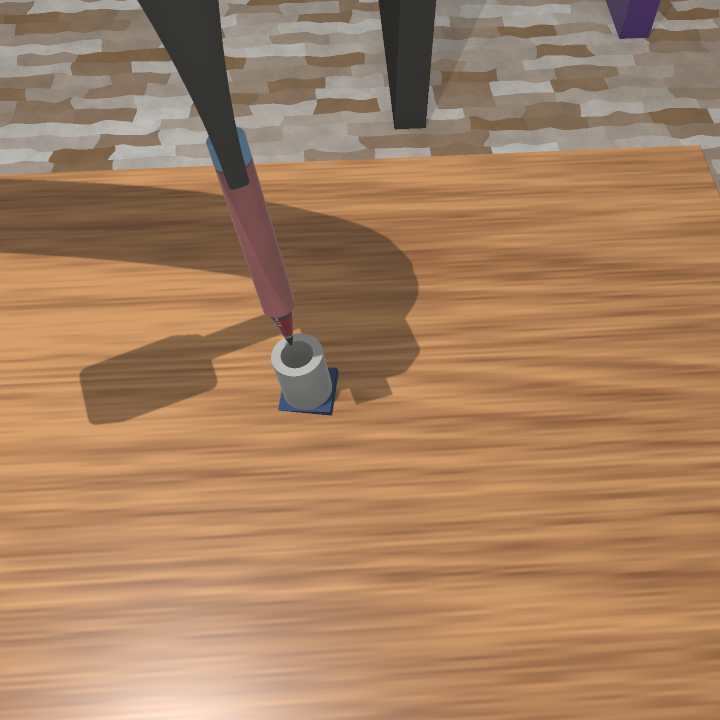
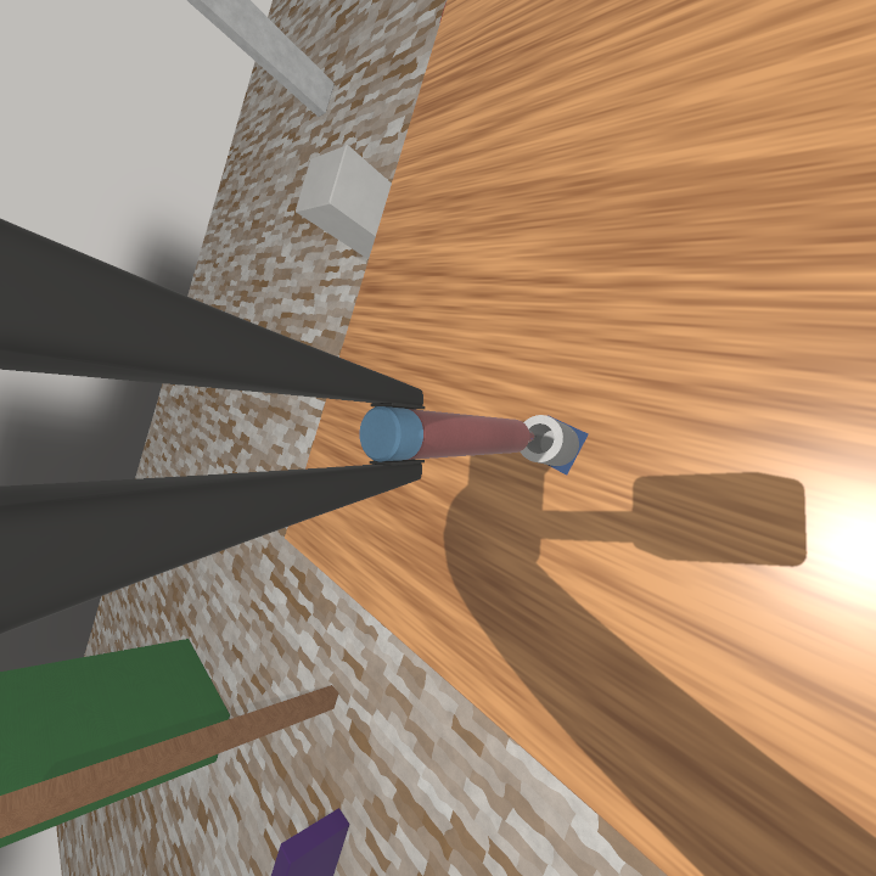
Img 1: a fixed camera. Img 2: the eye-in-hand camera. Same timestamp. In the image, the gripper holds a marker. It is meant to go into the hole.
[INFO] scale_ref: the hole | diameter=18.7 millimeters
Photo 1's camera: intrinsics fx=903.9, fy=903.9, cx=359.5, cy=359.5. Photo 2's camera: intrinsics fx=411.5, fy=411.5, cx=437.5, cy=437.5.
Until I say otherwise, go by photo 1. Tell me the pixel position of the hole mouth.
[296, 354]
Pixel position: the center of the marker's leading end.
[291, 344]
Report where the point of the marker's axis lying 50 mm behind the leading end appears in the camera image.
[270, 279]
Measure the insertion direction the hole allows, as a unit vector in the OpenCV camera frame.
[0.12, 0.57, 0.82]
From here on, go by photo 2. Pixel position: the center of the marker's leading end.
[535, 436]
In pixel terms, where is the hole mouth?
[539, 438]
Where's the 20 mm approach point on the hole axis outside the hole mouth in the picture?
[527, 434]
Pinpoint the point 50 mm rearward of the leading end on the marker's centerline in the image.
[498, 435]
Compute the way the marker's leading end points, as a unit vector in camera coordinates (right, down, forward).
[0.56, 0.00, 0.83]
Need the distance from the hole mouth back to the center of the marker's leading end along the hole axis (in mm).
10.8 mm
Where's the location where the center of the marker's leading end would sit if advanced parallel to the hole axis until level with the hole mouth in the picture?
[541, 438]
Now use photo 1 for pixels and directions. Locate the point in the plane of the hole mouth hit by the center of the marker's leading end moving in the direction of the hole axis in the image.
[294, 355]
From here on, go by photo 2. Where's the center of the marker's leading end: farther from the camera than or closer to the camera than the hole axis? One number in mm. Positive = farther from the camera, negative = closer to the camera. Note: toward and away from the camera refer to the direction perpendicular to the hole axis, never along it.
-1.3
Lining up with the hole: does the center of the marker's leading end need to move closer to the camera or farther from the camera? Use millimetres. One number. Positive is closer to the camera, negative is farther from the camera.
-1.3
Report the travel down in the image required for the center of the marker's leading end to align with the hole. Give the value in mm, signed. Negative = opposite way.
0.5
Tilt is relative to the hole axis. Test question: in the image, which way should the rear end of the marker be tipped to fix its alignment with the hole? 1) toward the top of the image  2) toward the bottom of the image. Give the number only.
1
